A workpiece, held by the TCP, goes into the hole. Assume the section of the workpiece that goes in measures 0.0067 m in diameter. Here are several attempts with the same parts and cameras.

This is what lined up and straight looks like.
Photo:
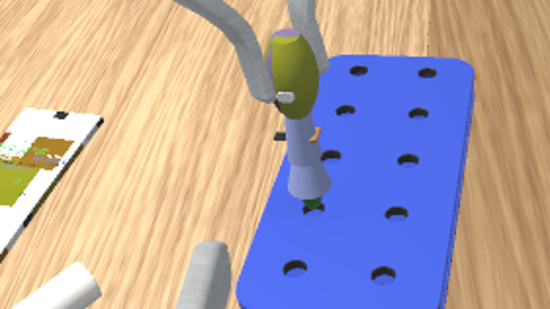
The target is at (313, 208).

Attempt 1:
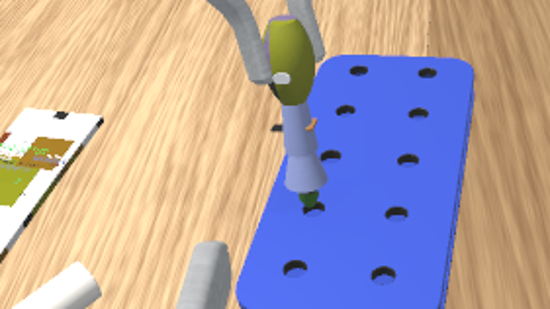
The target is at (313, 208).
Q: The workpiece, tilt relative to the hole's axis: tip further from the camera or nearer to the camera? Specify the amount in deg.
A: 9 deg nearer
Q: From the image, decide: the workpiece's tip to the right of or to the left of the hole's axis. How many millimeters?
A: 1 mm left
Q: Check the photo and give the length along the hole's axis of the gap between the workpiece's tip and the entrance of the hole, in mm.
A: 0

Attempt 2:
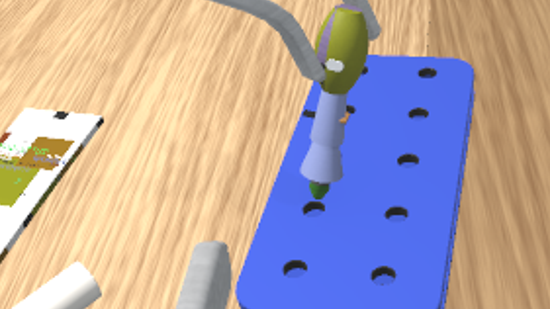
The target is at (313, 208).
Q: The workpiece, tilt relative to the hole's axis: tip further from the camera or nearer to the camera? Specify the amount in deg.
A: 10 deg nearer
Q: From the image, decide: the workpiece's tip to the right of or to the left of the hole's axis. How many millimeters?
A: 2 mm right
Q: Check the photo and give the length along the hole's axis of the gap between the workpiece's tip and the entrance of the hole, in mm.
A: 2

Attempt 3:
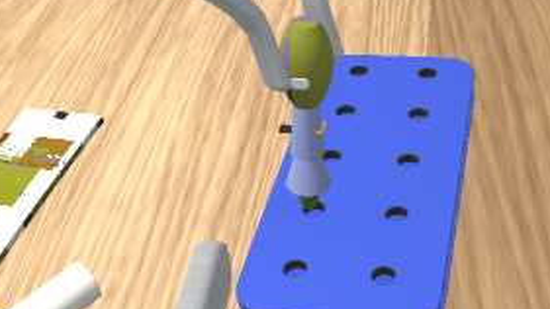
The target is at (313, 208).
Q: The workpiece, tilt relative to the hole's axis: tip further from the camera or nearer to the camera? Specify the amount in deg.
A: 4 deg nearer
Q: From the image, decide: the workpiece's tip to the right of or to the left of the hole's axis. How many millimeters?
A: 1 mm left
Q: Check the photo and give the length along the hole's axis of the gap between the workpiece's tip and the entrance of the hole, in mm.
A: 5

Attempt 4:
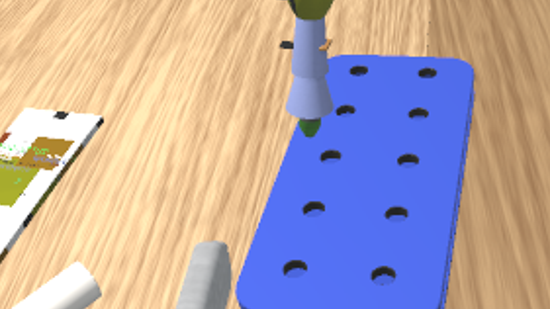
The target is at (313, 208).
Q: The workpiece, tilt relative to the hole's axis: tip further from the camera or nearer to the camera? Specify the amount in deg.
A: 6 deg nearer
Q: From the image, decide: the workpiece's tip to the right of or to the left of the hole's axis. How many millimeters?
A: 3 mm right
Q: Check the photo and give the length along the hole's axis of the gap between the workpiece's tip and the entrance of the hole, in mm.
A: 34

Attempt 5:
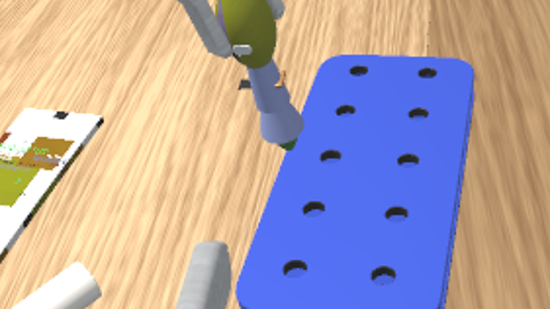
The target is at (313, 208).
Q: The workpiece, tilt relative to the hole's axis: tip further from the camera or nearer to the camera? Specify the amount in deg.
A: 8 deg further
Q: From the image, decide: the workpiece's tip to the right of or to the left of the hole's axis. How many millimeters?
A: 4 mm left
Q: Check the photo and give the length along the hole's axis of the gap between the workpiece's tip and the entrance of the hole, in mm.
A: 20

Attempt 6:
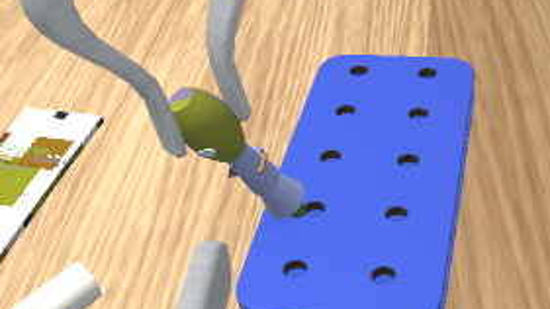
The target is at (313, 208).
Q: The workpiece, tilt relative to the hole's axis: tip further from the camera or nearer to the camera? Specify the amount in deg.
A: 10 deg further
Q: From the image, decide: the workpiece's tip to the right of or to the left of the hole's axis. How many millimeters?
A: 4 mm left
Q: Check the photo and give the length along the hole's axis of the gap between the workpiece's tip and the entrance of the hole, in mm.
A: 2
